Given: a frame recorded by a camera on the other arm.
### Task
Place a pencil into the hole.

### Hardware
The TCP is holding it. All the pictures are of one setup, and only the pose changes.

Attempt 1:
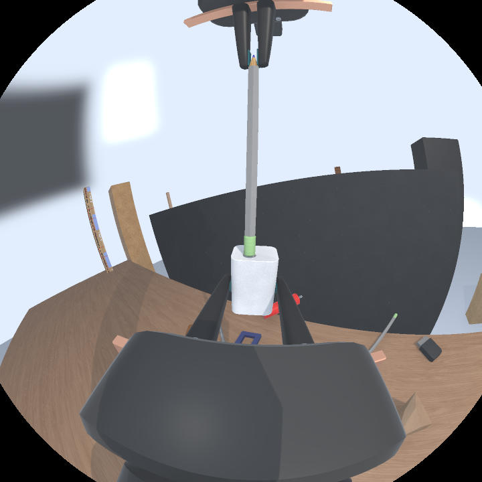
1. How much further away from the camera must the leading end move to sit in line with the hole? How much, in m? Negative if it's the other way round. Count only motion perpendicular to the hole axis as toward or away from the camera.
0.0000
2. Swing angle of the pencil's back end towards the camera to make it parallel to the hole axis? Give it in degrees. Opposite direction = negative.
0
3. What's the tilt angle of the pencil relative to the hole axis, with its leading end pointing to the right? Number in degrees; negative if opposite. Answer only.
0
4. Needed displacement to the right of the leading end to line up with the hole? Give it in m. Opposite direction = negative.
0.0000
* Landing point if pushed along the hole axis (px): [249, 255]

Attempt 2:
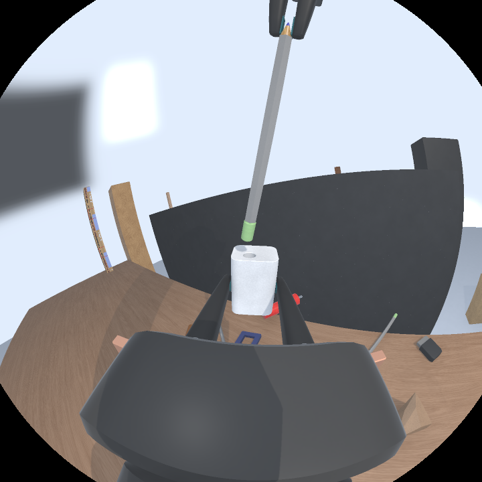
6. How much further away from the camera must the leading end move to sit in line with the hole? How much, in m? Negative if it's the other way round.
-0.0007
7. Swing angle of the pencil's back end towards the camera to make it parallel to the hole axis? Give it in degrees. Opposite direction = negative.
-13
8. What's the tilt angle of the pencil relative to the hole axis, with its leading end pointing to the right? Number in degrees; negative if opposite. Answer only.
-8
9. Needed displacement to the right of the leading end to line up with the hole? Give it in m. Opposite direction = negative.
0.0022
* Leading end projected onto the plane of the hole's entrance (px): [246, 254]

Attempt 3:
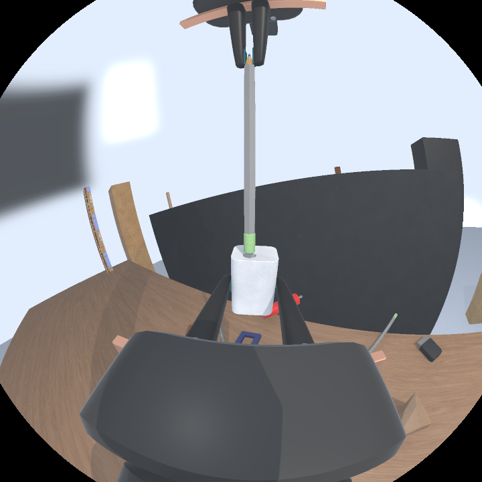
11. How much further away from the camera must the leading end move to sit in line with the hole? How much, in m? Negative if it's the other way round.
0.0000
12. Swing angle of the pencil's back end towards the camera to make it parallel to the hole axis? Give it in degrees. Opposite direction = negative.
0
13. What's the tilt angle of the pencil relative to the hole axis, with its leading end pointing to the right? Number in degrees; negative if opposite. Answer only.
1
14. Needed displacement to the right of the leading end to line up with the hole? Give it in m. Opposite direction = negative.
0.0001
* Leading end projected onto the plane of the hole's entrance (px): [249, 255]

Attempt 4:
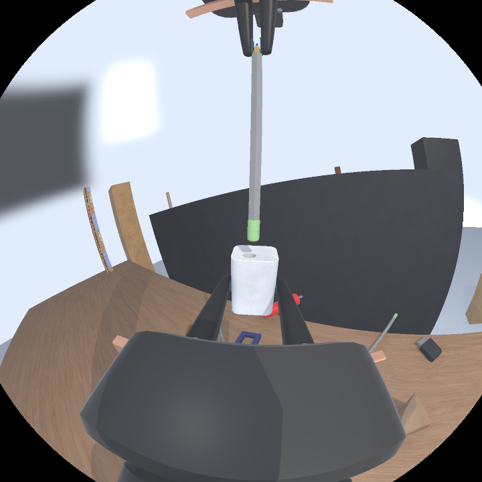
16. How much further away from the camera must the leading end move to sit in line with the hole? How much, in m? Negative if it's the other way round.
0.0021
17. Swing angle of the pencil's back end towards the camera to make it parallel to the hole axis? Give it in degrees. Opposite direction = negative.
0
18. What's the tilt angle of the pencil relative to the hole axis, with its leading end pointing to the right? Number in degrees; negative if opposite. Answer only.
0
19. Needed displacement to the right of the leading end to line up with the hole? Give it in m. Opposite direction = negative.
-0.0021
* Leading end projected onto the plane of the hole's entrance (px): [252, 256]

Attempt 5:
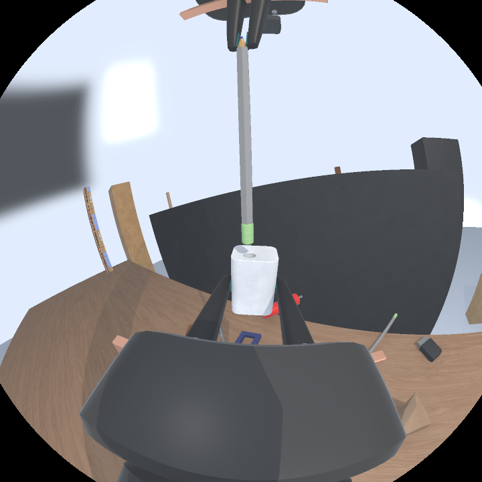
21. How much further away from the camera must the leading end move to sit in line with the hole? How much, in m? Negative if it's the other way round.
0.0012
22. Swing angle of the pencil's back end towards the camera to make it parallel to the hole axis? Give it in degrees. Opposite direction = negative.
-5
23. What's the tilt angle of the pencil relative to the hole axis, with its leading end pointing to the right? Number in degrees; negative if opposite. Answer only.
3
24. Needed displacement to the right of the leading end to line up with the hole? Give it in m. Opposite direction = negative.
0.0013
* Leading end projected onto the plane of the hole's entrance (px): [247, 255]

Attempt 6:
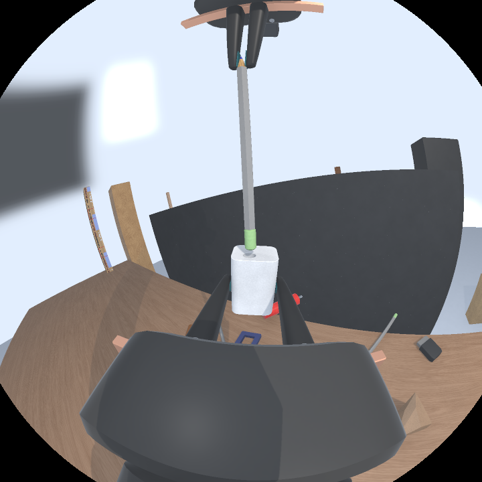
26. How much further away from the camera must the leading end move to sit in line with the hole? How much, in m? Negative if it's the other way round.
-0.0017
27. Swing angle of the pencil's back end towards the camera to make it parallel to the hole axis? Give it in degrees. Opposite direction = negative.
2
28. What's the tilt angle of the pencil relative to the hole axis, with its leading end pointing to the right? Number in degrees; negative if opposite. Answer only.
4
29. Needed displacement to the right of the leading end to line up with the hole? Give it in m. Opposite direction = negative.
-0.0007
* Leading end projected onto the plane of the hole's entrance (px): [250, 254]

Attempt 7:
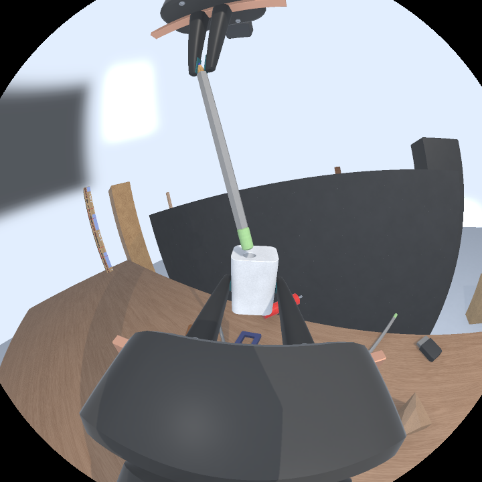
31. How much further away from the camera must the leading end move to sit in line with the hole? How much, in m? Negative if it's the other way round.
0.0041
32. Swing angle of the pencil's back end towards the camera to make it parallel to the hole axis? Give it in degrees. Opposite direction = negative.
4
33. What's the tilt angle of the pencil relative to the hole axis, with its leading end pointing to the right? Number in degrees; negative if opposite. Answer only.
16
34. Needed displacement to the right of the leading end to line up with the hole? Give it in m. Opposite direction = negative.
0.0010
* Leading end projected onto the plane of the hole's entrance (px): [247, 257]

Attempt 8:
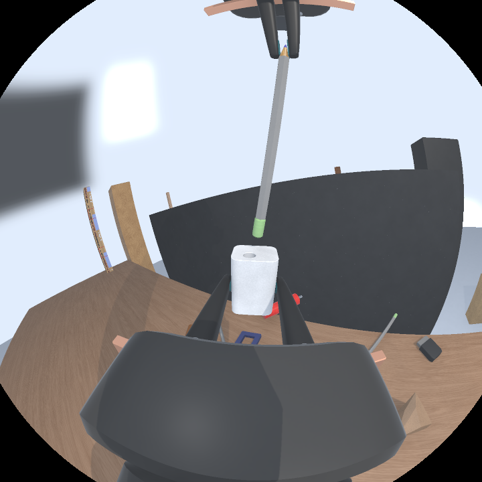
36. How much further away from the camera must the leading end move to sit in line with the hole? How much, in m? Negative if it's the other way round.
-0.0120
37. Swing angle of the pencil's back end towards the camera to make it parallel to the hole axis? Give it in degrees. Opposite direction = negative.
-8
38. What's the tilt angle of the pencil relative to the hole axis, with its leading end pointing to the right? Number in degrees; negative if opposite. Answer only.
-6
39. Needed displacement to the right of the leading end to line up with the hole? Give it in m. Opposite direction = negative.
-0.0049
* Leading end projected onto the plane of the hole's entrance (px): [256, 248]
